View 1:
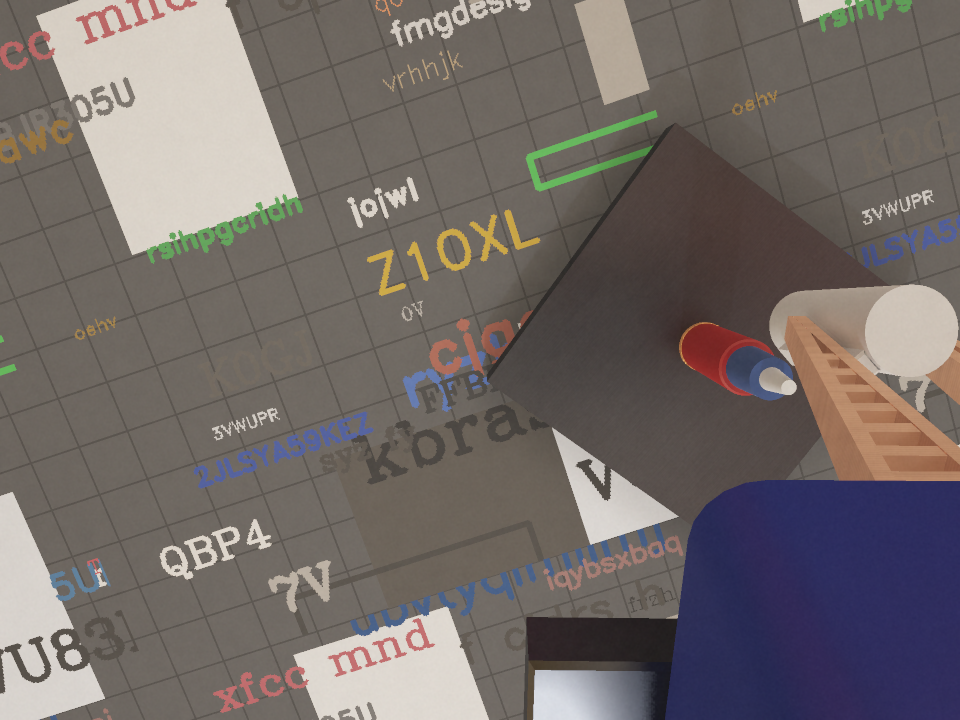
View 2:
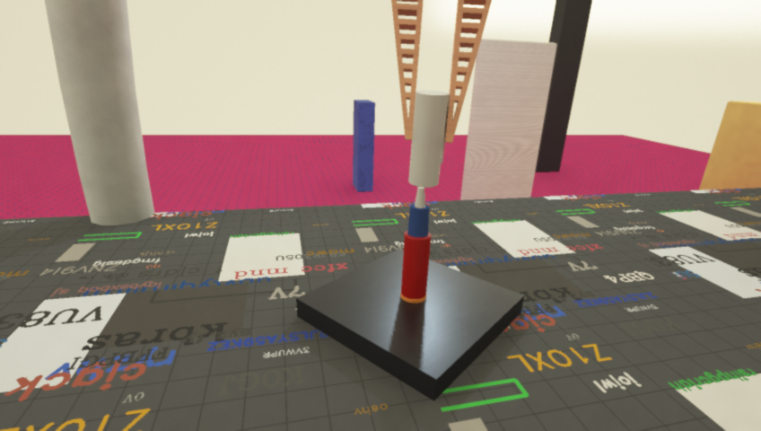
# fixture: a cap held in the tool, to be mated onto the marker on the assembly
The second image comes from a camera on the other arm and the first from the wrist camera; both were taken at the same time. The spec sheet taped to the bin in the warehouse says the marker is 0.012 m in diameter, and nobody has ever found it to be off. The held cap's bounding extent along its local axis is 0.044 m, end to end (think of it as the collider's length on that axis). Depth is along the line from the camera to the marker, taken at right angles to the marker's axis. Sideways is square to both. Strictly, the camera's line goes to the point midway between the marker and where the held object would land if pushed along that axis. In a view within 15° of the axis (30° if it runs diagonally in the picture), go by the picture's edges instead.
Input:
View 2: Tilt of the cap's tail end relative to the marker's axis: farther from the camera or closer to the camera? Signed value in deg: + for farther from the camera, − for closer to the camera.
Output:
-5

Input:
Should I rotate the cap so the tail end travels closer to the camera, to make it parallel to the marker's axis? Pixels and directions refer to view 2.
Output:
No

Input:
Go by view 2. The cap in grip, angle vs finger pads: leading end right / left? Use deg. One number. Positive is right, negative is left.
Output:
0

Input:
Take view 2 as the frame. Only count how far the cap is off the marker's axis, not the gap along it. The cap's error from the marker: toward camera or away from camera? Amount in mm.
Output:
Toward camera, 16 mm.

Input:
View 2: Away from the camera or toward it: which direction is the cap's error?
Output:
Toward the camera.

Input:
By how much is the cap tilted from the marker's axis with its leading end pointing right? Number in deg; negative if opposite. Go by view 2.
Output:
-1

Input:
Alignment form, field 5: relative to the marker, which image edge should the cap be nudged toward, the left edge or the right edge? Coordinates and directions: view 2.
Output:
Left edge

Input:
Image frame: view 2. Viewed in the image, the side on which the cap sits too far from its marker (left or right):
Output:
Right
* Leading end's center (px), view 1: [803, 325]
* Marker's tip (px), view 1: [788, 387]
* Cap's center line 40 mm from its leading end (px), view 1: [897, 330]
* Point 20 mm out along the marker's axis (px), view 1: [826, 405]
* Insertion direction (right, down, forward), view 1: [0.00, -0.16, 0.99]
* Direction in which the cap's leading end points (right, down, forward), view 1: [0.02, -0.07, 1.00]
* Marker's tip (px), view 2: [421, 187]
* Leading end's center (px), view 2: [423, 182]
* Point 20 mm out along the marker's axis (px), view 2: [423, 151]
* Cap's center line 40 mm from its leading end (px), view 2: [431, 102]
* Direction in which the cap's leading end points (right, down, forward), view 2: [-0.05, 0.90, 0.44]
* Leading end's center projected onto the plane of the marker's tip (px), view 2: [422, 195]
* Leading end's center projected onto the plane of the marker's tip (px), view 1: [790, 321]

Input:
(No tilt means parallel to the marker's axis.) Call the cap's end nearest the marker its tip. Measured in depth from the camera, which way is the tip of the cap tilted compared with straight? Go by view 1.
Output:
Away from the camera

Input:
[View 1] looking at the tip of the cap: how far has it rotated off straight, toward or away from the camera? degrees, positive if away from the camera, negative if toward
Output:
+3°
